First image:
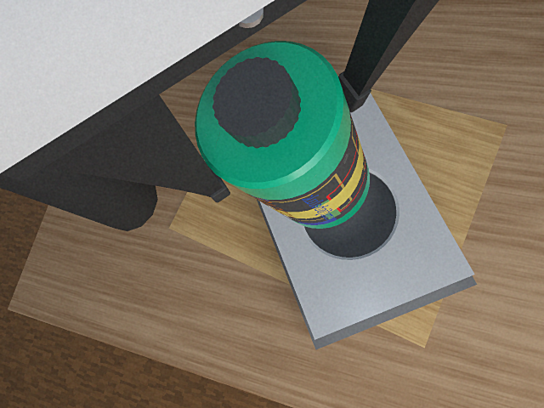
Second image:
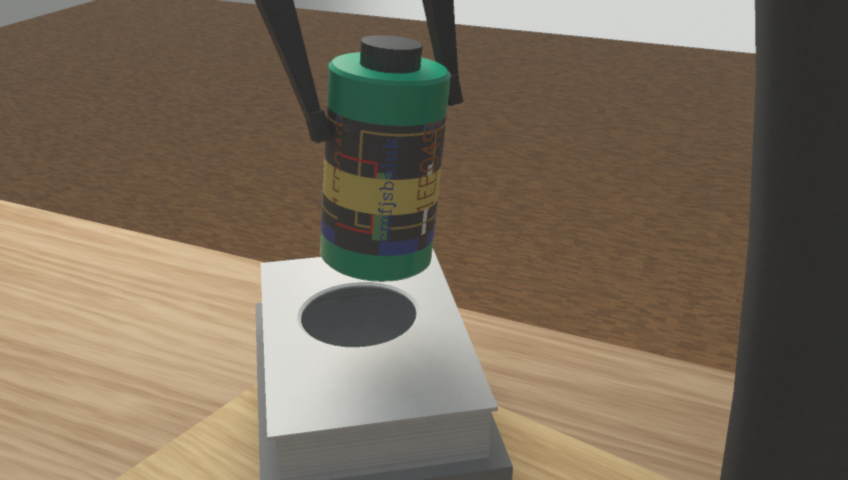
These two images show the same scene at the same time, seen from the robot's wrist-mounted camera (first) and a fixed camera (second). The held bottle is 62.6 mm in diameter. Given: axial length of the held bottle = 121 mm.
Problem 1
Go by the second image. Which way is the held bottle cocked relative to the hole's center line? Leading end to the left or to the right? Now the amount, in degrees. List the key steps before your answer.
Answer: Leading end at (375, 257)
50 mm back along its center line: (382, 174)
If it were straight, that would be at (371, 175)
The difference has a component of 10.3 px to the right
At about 1.86 px/mm, that's 10.3 / 1.86 = 5.5 mm
Its upper end leans asin(5.5 / 50) = 6° that way, so its leading end points to the left
=> left, 6°
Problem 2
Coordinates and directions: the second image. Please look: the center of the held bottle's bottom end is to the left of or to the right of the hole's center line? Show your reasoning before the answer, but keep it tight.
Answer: Leading end at (375, 257), hole at (358, 312)
Gap along the axis ≈ 43.7 mm
Pushed straight in, it lands at (378, 323)
Its miss has a component of 19.6 px to the right
Scale that way ≈ 1.7 px/mm
Offset = 19.6 / 1.7 = 11.5 mm
=> right
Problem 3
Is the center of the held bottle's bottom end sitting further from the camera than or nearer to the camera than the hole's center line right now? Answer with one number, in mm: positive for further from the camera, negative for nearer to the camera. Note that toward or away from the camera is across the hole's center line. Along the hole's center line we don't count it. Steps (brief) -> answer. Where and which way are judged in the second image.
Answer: The second image: leading end at (375, 257), hole at (358, 312)
The first image: leading end at (320, 181), hole at (347, 210)
Let g be the gap along the axis, d the offset away from the second image's camera, and s the offset to the right in the second image
s ≈ 11.5 mm
In the second image it looks 30.3 mm out along the axis: 0.85 g + 0.53 d - 0.01 s = 30.3
In the first image it looks 22.0 mm out along the axis: 0.26 g - 0.95 d - 0.14 s = 22.0
Solving: g = 43.8 mm, d = -12.9 mm
=> -12.9
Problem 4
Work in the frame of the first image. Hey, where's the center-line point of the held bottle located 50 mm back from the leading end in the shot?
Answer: (301, 157)
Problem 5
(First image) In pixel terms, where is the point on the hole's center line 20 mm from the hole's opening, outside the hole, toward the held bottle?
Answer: (346, 203)
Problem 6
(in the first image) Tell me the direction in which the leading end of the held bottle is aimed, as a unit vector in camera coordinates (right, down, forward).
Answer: [0.33, 0.20, 0.92]
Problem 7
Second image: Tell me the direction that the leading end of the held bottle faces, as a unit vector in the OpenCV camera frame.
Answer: [-0.09, 0.90, 0.42]
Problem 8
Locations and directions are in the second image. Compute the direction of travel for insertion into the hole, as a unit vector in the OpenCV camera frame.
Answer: [0.02, 0.89, 0.46]
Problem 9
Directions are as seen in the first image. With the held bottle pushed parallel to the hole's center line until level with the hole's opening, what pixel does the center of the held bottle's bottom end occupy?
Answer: (327, 200)
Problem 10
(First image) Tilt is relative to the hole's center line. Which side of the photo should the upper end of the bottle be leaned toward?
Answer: The right.
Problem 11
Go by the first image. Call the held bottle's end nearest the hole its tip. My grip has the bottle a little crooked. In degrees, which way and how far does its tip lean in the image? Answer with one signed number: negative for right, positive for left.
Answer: -6°
